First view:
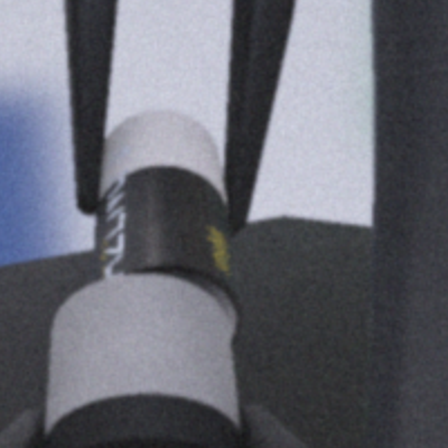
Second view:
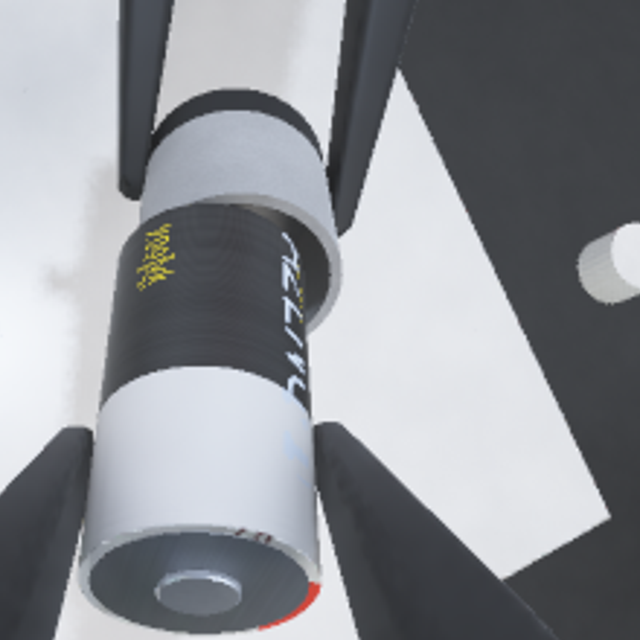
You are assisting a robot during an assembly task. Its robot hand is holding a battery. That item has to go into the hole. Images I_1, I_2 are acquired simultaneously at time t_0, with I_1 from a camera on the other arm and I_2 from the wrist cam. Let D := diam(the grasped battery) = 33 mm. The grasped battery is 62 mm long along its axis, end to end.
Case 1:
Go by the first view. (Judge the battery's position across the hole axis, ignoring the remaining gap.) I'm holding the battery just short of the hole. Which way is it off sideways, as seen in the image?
Right.
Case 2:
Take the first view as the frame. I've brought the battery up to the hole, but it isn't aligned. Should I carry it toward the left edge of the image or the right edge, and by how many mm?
The left edge, 6 mm
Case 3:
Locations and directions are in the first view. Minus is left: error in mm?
6 mm
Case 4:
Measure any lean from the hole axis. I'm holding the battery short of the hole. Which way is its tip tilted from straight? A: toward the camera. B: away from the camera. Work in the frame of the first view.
A
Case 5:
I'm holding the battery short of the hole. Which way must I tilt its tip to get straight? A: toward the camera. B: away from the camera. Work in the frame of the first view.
B
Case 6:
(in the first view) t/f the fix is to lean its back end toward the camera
true
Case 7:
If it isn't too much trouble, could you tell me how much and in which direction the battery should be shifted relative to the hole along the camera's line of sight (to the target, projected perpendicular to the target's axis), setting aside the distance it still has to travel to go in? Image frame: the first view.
1 mm away from the camera
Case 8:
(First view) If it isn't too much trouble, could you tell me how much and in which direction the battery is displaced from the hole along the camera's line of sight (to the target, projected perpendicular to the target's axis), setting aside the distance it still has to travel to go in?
1 mm toward the camera
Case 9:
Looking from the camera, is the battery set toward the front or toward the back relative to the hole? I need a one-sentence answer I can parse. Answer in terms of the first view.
It is set toward the front.
